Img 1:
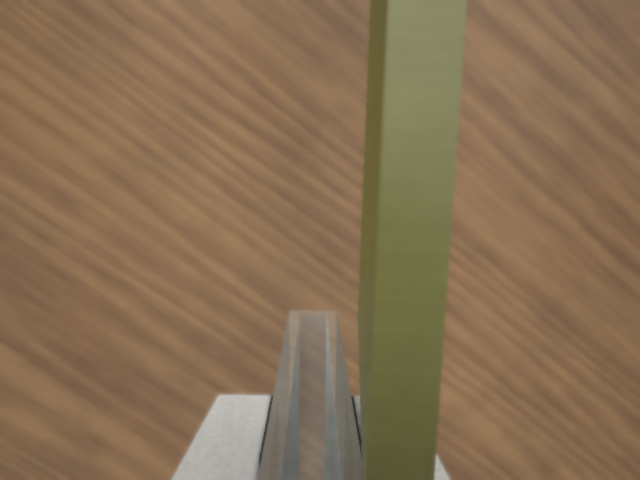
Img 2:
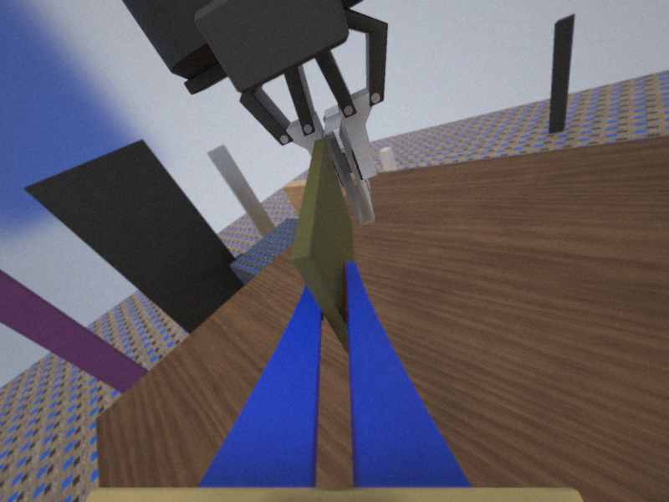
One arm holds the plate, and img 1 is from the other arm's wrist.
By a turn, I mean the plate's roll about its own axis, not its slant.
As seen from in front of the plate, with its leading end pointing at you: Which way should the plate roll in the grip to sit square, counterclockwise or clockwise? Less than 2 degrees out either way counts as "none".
counterclockwise
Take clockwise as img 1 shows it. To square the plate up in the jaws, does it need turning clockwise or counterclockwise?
clockwise
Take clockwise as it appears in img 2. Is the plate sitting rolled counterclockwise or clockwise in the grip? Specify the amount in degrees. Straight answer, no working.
counterclockwise, 17 degrees
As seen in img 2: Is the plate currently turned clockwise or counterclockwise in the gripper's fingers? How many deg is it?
counterclockwise, 17 degrees
